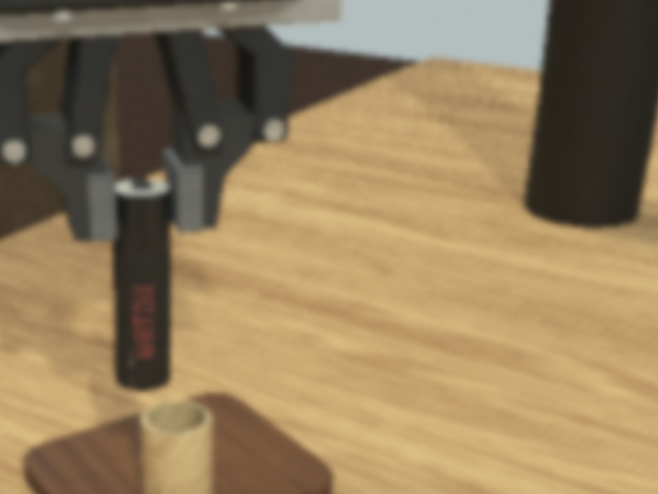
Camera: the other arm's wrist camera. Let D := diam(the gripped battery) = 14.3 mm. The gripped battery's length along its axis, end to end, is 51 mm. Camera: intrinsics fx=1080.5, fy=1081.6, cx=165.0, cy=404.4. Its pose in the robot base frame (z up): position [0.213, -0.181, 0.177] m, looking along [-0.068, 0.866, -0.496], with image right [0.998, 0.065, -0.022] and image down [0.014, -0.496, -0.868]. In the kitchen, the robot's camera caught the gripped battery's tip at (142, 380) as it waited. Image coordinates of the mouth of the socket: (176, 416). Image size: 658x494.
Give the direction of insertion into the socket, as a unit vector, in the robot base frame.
[0.00, 0.00, -1.00]
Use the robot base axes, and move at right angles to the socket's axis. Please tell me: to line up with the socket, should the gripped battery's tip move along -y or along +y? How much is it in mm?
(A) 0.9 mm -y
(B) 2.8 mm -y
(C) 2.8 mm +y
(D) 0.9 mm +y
C
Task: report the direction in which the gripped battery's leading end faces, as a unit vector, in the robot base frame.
[-0.02, -0.04, -1.00]
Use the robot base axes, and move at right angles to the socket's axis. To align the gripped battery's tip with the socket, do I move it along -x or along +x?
+x
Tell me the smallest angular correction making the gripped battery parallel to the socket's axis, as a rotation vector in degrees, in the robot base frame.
[2, -1, 0]
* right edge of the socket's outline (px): (205, 416)
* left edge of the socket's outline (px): (146, 417)
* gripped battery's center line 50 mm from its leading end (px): (141, 187)
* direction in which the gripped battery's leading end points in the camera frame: [0.00, 0.89, 0.46]
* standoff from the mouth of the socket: 12.3 mm
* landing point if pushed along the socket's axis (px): (144, 421)
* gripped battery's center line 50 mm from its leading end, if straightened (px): (135, 189)
